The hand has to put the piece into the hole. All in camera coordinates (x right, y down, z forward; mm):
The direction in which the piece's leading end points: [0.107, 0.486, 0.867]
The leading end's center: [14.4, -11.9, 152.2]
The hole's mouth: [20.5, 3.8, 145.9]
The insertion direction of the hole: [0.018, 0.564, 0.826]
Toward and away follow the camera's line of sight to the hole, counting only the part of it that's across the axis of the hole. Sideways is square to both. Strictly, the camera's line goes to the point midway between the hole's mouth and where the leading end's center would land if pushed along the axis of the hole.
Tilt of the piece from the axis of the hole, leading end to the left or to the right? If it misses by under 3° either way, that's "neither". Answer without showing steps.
right

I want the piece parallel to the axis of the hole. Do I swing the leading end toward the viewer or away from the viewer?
toward

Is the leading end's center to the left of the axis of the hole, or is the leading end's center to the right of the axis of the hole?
left

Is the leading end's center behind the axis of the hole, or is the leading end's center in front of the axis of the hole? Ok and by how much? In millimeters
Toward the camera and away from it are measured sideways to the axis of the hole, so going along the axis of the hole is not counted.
15 mm behind
